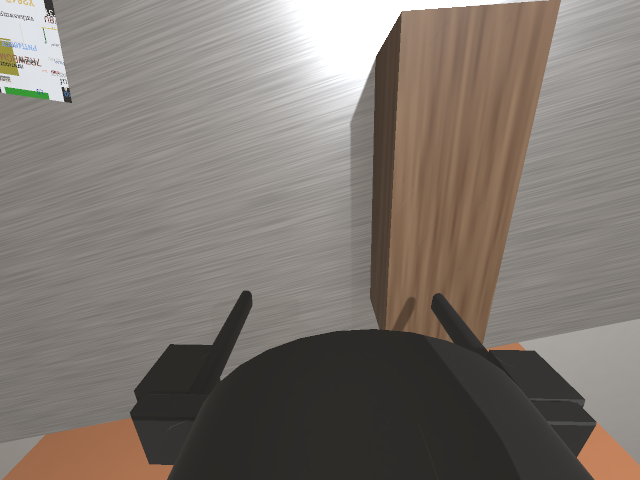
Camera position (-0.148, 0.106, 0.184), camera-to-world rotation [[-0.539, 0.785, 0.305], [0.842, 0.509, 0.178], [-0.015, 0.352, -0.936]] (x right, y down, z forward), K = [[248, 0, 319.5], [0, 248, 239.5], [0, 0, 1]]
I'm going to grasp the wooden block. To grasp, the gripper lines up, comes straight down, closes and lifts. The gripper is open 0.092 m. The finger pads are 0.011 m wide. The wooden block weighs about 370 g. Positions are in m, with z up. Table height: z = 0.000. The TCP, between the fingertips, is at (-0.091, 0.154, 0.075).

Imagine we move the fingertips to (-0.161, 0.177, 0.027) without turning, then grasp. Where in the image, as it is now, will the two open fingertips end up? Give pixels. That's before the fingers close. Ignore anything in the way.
(356, 192) and (504, 193)

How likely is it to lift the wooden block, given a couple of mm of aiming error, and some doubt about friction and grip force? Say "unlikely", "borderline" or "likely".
likely

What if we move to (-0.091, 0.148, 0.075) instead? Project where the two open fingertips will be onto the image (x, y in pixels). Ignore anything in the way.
(243, 292) and (422, 295)

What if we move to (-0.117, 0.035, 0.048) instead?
(79, 119) and (262, 120)

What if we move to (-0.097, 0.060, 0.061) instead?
(98, 185) and (283, 186)

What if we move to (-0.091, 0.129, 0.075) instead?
(208, 274) and (392, 277)
